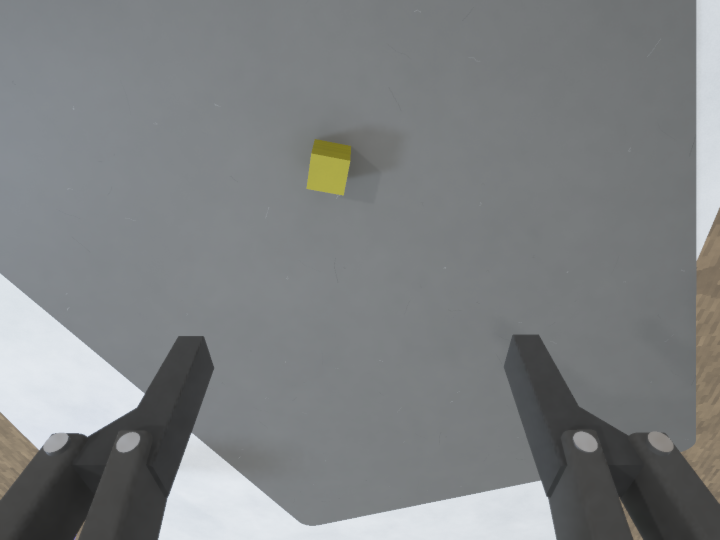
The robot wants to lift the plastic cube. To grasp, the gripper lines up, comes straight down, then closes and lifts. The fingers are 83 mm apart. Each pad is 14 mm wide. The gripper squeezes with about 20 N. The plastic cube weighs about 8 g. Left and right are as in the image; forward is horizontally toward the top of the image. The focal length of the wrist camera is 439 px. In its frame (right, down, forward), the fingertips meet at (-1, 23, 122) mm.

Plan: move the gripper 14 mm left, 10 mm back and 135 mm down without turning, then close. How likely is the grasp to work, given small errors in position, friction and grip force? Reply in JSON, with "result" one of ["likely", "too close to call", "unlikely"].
{"result": "too close to call"}

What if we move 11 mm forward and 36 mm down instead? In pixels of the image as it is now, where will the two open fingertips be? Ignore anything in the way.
(232, 248) and (486, 246)

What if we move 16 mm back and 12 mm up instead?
(209, 425) and (507, 424)

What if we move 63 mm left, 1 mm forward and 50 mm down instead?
(76, 246) and (299, 244)

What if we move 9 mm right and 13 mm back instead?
(249, 383) and (529, 382)

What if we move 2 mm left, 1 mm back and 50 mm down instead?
(242, 253) and (467, 251)

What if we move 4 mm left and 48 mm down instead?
(236, 253) and (463, 251)

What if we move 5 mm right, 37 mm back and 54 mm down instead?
(274, 316) and (468, 314)
